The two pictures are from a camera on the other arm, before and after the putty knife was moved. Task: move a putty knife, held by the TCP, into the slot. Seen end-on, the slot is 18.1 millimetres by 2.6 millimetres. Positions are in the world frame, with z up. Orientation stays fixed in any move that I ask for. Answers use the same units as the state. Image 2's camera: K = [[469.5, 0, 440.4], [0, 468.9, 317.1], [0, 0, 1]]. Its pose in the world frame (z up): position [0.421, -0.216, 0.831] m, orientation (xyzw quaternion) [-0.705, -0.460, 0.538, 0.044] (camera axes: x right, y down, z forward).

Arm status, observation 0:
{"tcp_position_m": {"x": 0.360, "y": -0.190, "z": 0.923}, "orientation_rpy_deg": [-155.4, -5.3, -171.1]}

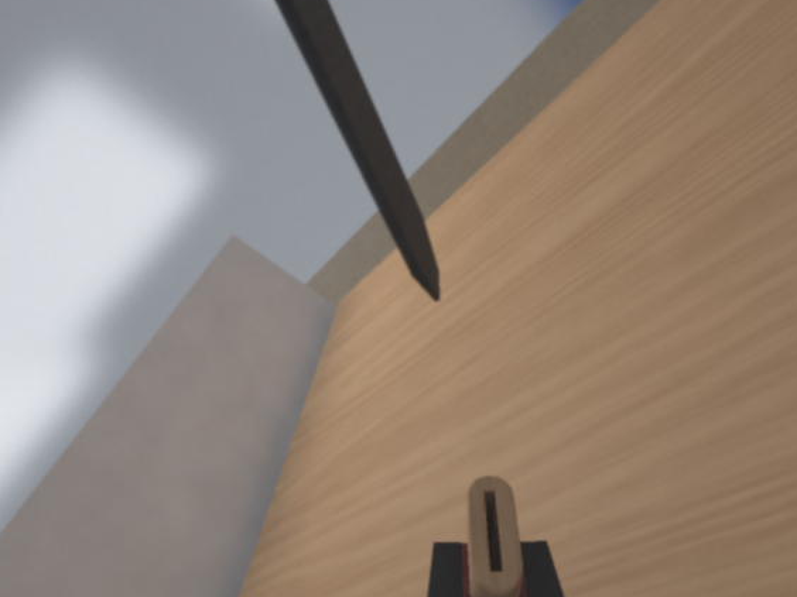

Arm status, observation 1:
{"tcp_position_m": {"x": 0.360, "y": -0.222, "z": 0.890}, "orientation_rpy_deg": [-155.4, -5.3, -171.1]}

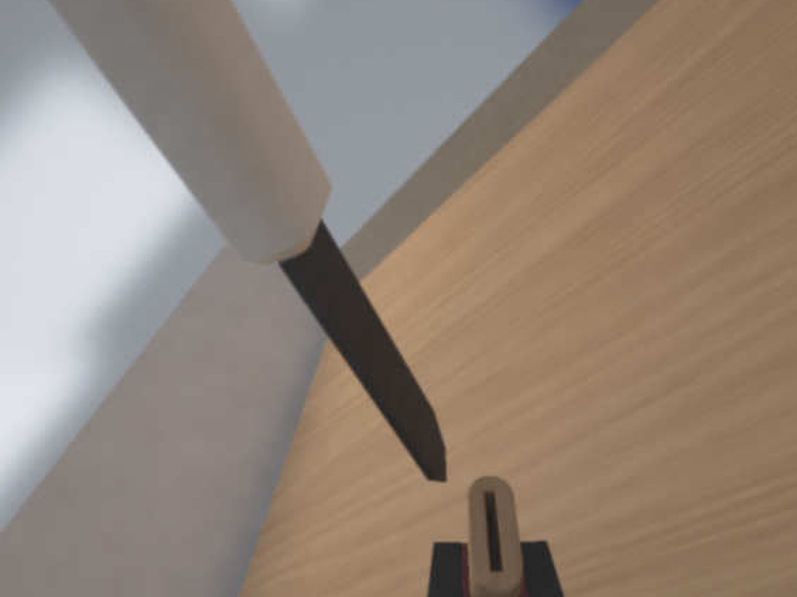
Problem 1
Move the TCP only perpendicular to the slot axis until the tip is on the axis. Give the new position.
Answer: {"x": 0.368, "y": -0.215, "z": 0.883}

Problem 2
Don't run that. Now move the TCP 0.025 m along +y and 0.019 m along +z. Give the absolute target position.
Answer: {"x": 0.360, "y": -0.197, "z": 0.909}
